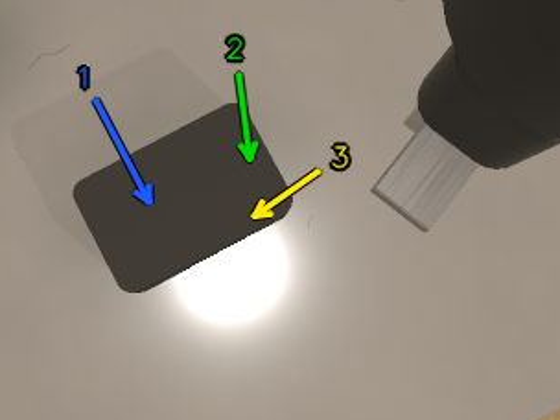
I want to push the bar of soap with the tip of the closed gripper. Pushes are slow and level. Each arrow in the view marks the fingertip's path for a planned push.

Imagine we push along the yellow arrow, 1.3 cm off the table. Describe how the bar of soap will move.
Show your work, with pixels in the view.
The push goes from [318, 171] to [254, 216].
In the view, it goes mostly left.
The center of mass is at [185, 200].
The push's line passes below the center of mass.
Pushing left, below the center of mass, turns it clockwise.
Answer: It slides, and turns clockwise by about 15° (seen from above).
